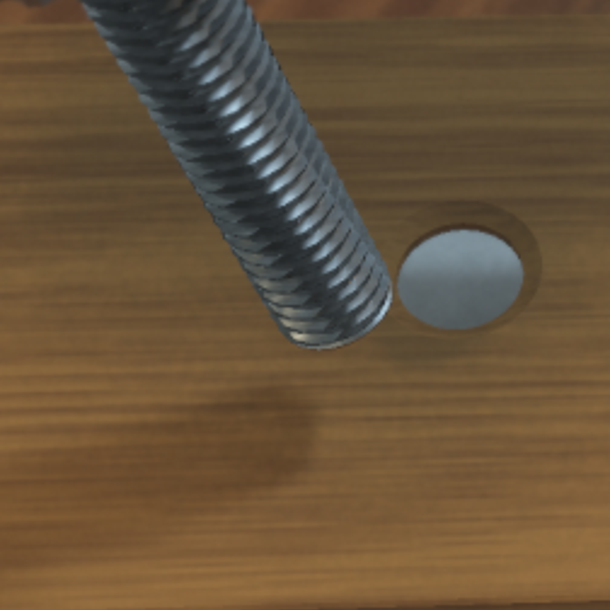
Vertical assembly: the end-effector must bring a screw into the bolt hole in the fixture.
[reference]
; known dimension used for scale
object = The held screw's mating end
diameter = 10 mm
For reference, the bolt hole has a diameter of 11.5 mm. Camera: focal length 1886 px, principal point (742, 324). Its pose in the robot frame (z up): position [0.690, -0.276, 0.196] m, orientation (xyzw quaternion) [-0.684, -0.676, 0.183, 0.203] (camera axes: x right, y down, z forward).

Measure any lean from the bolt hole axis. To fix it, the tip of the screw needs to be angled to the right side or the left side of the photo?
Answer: It needs to be angled to the left side.

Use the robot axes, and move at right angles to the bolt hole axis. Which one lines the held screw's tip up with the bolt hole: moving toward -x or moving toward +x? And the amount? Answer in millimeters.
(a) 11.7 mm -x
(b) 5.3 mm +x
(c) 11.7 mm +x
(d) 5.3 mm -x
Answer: a

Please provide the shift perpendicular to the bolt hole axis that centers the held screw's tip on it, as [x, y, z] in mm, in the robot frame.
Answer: [-11.7, 7.7, 0.0]

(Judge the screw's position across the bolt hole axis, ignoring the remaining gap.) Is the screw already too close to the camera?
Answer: Yes

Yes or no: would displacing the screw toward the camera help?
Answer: No

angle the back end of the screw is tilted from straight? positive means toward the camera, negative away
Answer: -12°

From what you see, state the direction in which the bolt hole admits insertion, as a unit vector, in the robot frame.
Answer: [0.00, 0.00, -1.00]

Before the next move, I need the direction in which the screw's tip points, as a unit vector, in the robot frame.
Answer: [0.14, 0.22, -0.96]

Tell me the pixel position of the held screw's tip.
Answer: (338, 306)

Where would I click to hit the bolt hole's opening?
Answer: (458, 268)

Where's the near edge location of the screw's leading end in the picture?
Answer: (344, 349)

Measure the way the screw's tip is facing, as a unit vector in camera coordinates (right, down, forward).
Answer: [0.20, 0.63, 0.75]

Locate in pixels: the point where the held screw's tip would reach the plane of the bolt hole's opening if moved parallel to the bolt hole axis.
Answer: (360, 381)
